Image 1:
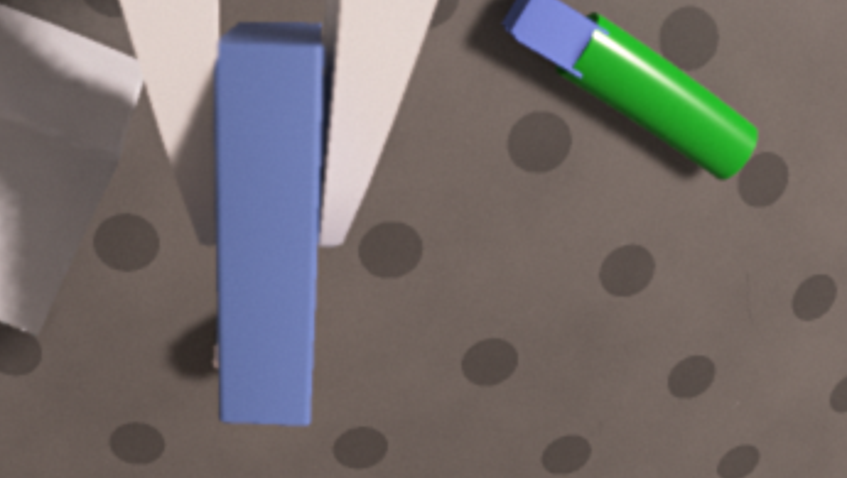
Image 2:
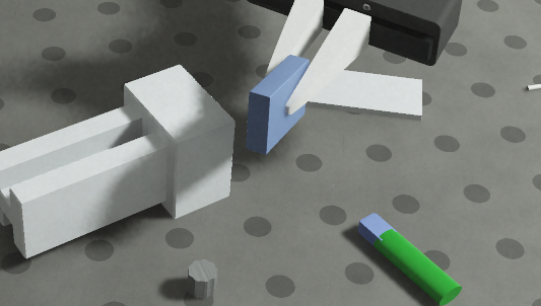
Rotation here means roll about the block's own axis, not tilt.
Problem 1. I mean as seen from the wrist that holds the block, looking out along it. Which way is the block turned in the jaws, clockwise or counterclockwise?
clockwise
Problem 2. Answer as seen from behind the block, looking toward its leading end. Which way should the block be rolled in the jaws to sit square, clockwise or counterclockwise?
counterclockwise
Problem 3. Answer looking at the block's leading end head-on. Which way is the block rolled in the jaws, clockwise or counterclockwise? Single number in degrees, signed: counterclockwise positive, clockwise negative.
5.5
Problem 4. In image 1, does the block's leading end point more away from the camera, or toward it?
away
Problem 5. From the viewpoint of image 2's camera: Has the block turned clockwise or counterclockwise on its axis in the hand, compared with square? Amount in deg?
counterclockwise, 5.5°
